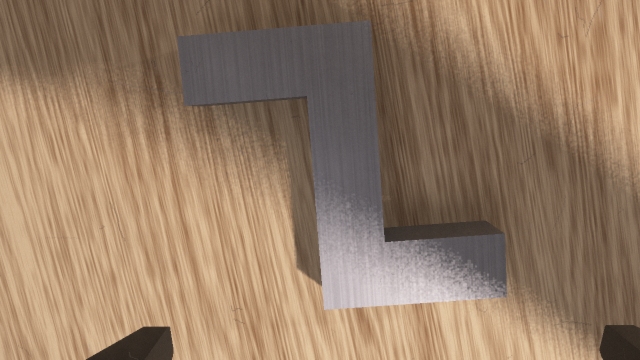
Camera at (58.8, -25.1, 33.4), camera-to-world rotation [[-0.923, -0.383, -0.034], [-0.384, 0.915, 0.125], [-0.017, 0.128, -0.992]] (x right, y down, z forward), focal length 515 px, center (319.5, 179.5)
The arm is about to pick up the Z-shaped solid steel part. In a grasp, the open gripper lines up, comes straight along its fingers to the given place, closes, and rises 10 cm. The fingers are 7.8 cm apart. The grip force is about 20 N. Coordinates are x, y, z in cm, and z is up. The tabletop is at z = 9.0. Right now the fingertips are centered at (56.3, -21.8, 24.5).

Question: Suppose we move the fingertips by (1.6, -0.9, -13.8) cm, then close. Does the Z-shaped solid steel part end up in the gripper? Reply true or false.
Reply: true

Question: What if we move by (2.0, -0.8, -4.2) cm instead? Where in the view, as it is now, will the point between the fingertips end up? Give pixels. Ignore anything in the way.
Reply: (307, 213)

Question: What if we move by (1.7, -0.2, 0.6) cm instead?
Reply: (299, 306)

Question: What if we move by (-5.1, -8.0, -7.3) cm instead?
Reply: (619, 68)

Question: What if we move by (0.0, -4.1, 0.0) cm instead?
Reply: (480, 129)

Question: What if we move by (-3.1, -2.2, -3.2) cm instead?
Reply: (526, 249)

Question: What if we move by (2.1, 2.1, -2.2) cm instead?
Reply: (253, 343)
